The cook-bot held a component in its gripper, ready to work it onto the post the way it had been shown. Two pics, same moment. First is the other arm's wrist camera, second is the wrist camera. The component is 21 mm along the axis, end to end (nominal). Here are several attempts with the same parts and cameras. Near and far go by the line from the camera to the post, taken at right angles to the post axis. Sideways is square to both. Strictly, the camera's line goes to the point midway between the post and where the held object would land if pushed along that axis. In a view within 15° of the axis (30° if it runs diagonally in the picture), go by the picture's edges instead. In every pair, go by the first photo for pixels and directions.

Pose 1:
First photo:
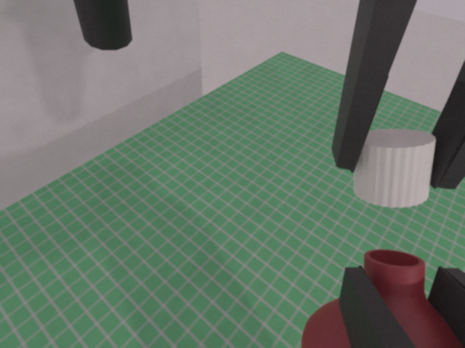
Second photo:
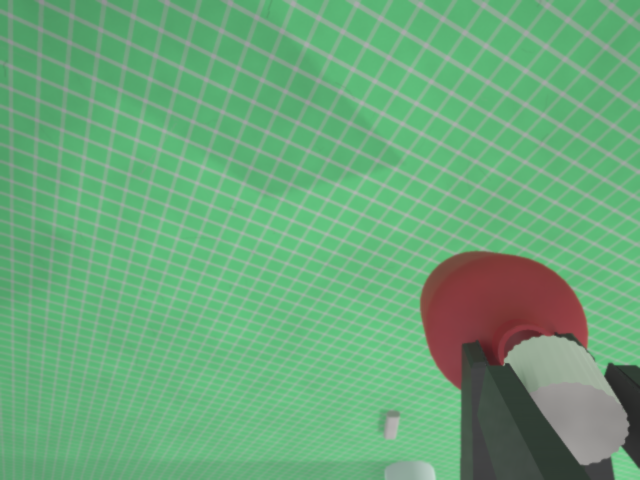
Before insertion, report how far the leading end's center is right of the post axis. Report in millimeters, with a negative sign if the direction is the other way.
-2
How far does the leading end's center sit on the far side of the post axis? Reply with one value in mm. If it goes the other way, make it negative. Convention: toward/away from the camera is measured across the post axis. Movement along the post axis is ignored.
0
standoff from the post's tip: 25 mm

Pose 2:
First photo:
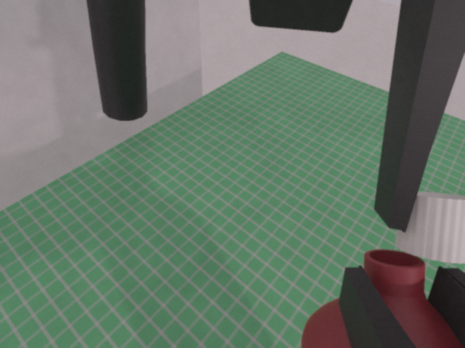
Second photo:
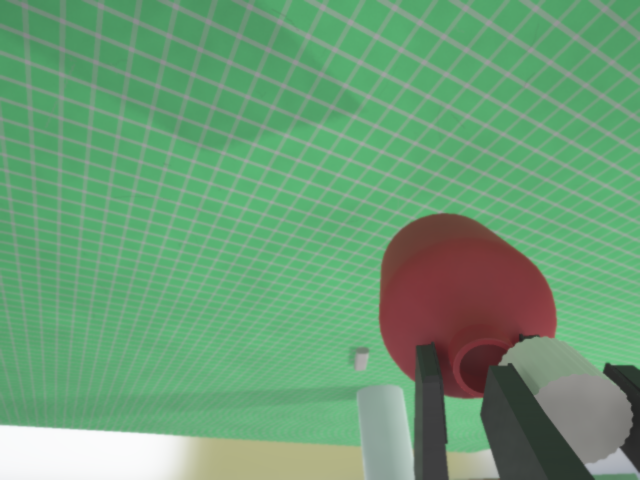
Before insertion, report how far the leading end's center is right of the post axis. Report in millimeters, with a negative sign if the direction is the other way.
12
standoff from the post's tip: 3 mm

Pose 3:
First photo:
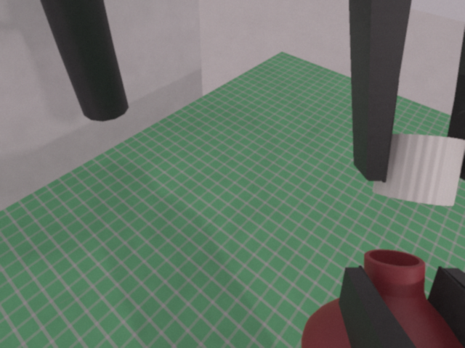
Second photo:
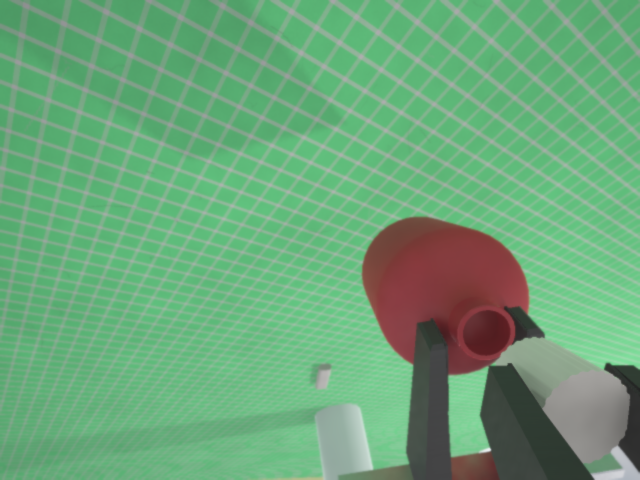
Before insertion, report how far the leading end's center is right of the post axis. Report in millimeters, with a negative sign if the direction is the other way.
5
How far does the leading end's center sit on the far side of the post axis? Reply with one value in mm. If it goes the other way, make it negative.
-3
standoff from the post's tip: 24 mm
